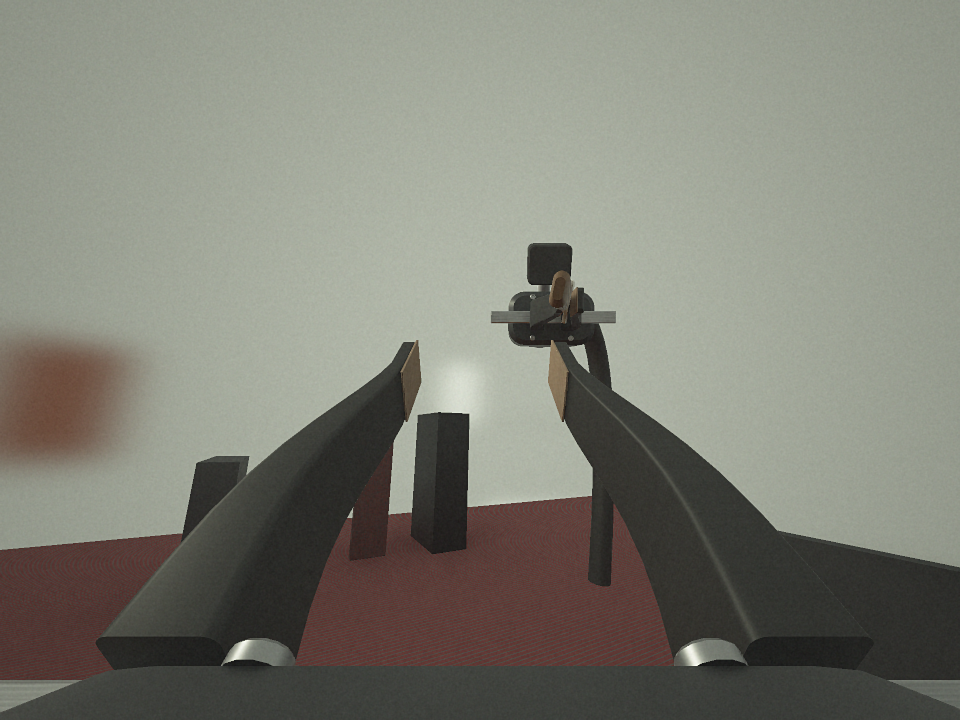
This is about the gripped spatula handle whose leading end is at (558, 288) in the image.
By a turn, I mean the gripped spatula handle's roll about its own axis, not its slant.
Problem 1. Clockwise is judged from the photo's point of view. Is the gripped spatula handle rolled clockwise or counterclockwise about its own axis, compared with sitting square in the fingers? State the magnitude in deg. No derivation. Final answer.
10.7° clockwise

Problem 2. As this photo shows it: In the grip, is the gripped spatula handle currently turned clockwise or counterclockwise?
clockwise
